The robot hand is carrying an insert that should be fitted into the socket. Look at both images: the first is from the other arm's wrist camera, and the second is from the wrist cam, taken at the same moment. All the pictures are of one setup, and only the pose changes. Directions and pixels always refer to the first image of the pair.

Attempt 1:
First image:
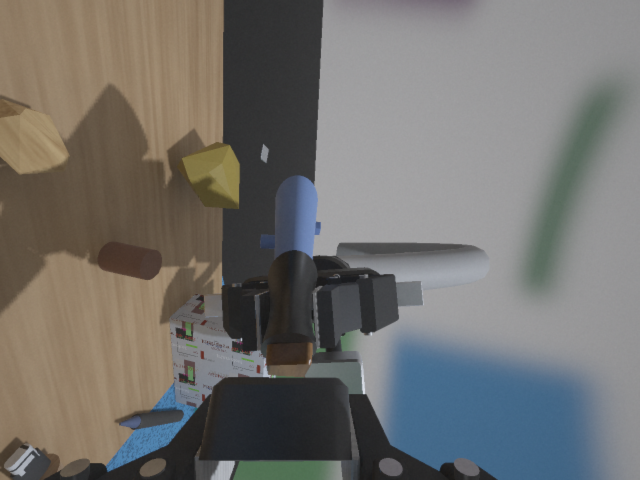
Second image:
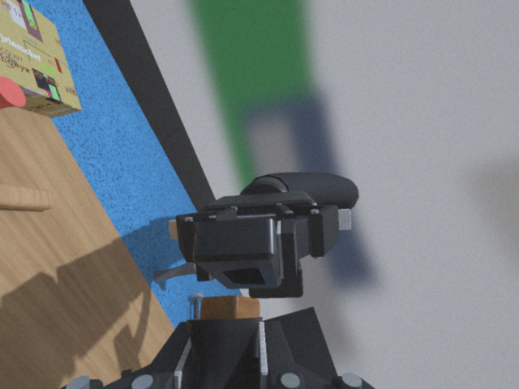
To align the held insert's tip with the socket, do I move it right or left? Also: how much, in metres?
Right, 0.001 m

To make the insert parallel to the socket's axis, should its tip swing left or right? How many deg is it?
0°

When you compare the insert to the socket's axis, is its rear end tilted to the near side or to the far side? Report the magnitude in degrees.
Near side, 5°
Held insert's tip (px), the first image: (287, 371)
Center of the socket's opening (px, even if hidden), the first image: (289, 397)
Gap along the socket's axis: 0.011 m

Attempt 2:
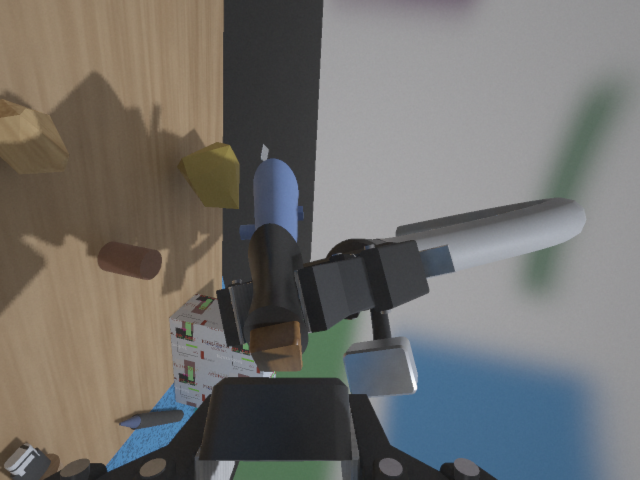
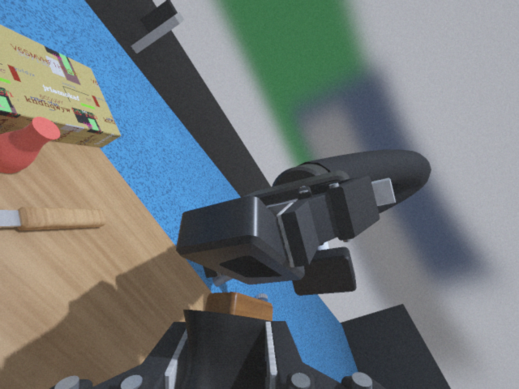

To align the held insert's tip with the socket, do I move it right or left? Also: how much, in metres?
Right, 0.004 m

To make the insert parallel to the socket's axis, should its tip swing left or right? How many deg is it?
Left, 5°
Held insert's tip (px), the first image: (278, 361)
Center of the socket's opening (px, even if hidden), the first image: (289, 397)
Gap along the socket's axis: 0.011 m

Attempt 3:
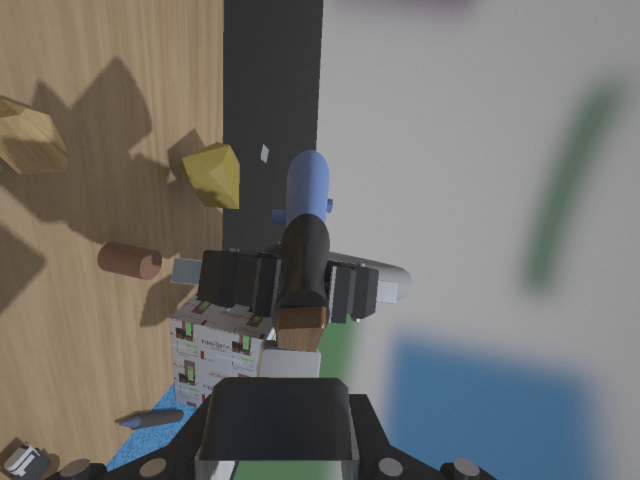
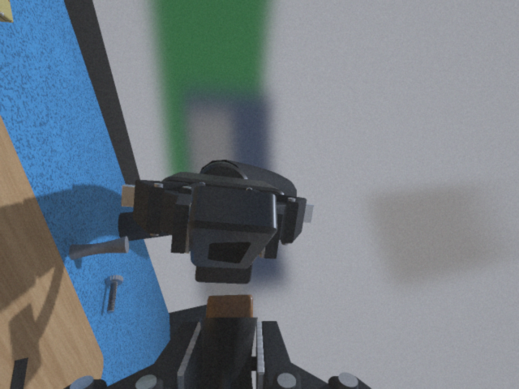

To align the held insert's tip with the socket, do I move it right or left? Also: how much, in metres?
Left, 0.002 m

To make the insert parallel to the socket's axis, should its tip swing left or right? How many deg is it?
Right, 1°

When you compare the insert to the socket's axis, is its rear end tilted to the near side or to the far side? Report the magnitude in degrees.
Near side, 3°
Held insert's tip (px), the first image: (298, 340)
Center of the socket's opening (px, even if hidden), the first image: (289, 397)
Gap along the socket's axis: 0.019 m

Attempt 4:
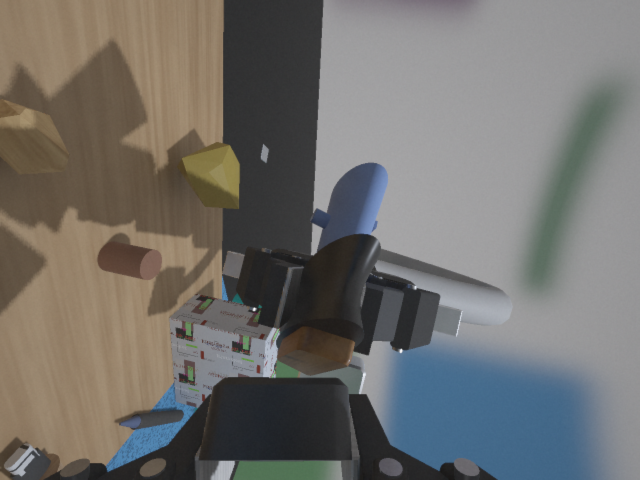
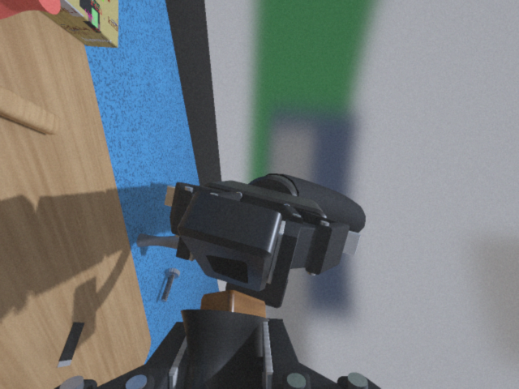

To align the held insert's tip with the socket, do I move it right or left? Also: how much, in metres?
Left, 0.005 m

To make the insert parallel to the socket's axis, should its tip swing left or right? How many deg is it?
Right, 16°

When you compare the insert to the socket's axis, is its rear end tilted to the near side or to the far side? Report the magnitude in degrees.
Near side, 1°
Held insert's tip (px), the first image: (306, 363)
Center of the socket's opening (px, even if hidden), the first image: (289, 397)
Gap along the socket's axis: 0.009 m

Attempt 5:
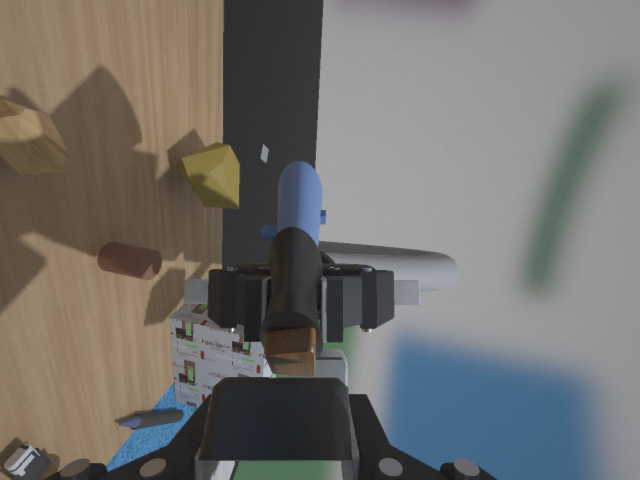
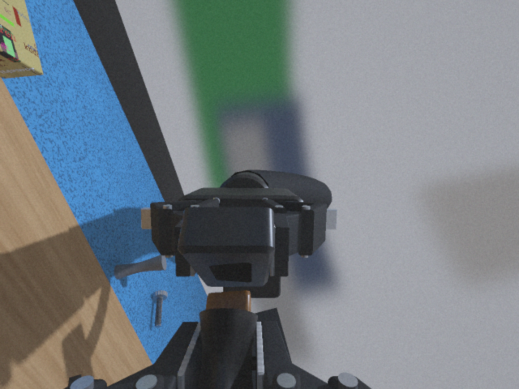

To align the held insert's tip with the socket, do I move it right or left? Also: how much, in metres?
0.000 m

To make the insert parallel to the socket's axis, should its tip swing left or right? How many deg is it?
0°

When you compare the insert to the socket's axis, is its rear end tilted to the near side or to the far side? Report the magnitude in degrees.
0°
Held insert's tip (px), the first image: (291, 365)
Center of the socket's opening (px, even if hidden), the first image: (289, 397)
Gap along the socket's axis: 0.009 m
